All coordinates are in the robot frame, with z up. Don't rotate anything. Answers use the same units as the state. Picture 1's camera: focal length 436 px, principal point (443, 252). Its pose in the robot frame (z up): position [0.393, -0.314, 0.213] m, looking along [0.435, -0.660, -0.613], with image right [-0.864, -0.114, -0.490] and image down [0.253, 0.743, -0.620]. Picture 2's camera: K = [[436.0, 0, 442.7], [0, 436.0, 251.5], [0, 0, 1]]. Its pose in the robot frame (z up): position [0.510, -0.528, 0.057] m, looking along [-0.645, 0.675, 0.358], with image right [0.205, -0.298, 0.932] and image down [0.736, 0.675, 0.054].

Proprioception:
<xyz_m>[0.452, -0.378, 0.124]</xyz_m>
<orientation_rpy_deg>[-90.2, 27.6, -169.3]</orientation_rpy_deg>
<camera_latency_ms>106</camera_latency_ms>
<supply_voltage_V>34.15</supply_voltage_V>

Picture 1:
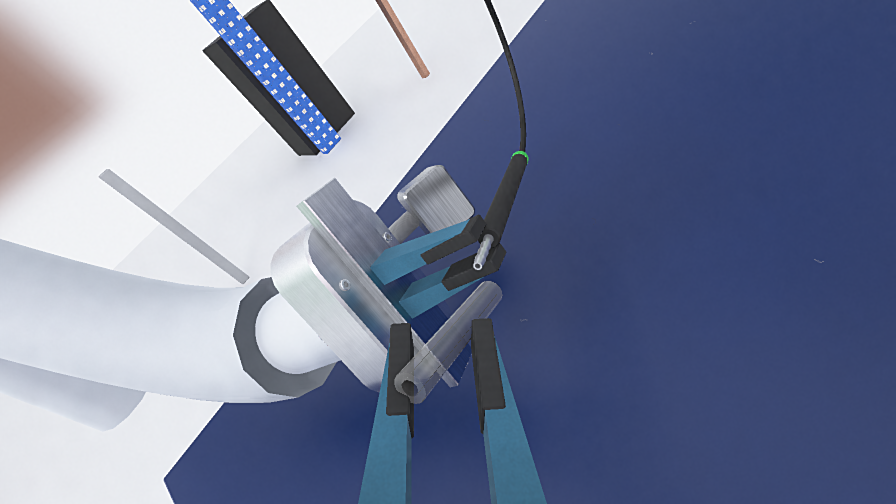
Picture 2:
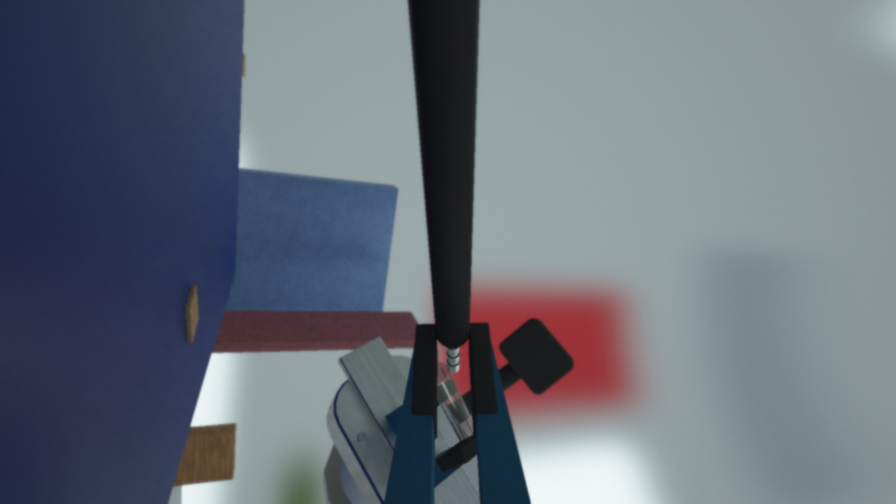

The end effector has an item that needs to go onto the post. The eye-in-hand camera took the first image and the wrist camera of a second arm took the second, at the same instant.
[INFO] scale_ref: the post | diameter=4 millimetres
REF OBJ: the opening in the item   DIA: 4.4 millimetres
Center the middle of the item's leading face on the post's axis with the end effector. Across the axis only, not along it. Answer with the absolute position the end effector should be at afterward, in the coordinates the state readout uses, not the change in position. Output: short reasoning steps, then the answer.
Now at [0.452, -0.378, 0.124]
Move by [0.005, -0.002, 0.004]
x: 0.452 + 0.005 = 0.457
y: -0.378 - 0.002 = -0.380
z: 0.124 + 0.004 = 0.128
=> [0.457, -0.380, 0.128]

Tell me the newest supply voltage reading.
34.15 V
